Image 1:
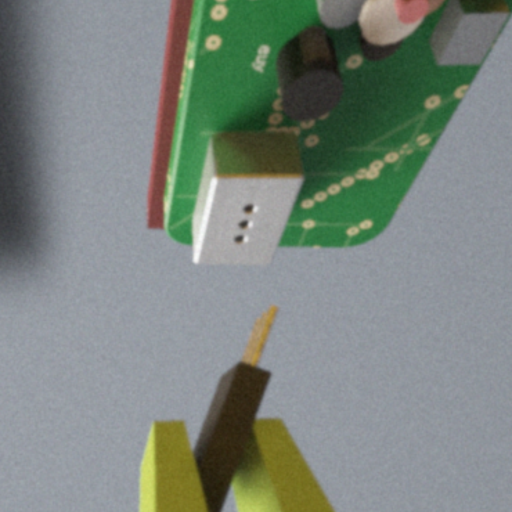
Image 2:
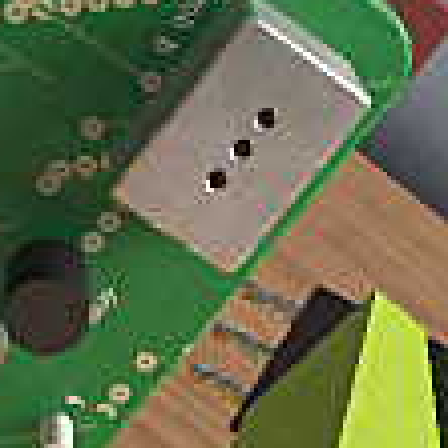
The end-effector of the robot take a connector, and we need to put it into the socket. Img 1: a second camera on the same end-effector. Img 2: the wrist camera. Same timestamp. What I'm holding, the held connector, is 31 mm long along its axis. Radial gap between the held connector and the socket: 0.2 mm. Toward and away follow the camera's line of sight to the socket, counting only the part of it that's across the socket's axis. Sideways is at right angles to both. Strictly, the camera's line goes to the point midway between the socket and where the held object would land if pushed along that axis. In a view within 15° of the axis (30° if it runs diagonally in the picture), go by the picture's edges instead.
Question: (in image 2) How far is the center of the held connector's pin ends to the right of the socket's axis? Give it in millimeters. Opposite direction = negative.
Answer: -5
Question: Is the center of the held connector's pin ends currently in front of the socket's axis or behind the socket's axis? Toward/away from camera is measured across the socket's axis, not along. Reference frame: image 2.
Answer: behind
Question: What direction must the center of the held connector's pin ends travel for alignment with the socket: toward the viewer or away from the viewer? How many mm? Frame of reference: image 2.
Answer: toward, 4 mm
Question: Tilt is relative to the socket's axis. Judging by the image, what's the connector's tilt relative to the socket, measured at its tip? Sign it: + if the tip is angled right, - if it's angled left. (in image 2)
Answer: -28°
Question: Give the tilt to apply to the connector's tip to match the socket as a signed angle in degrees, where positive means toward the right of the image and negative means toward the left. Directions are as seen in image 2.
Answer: +28°
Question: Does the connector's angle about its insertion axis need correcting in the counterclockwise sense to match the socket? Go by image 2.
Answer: Yes.
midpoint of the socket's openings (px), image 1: (244, 224)
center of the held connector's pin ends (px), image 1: (267, 314)
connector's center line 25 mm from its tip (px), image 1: (206, 479)
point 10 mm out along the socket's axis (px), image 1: (248, 270)
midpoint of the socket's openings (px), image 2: (241, 150)
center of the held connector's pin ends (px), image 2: (219, 329)
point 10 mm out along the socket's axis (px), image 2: (254, 193)
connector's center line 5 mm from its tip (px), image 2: (257, 350)
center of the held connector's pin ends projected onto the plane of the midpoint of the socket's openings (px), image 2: (195, 206)
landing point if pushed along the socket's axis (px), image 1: (254, 195)
